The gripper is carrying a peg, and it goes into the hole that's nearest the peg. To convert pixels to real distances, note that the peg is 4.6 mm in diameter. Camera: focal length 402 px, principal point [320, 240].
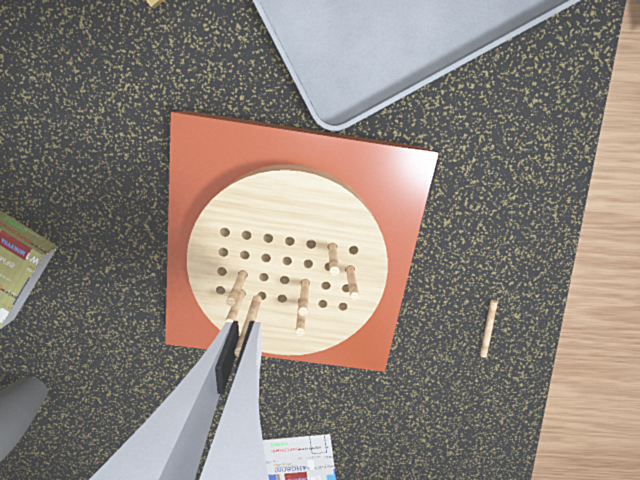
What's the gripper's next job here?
It's lined up and straight, so slide it straight in.
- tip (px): [257, 298]
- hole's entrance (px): [263, 277]
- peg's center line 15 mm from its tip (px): [252, 314]
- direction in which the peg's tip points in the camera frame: [0.00, -0.33, 0.94]
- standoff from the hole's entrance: 25.7 mm
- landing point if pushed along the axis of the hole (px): [263, 277]
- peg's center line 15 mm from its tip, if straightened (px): [252, 314]
